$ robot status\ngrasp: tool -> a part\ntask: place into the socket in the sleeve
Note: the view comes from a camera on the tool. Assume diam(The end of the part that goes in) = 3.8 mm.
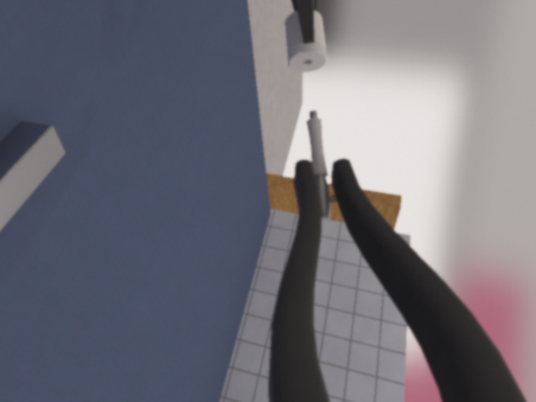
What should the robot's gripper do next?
It's lined up and straight, so push it straight in.
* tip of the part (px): [313, 111]
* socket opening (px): [307, 62]
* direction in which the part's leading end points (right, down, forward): [-0.03, -0.92, 0.40]
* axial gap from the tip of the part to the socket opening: 26.1 mm
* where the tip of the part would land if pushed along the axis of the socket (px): [307, 62]
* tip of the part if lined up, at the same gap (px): [312, 111]
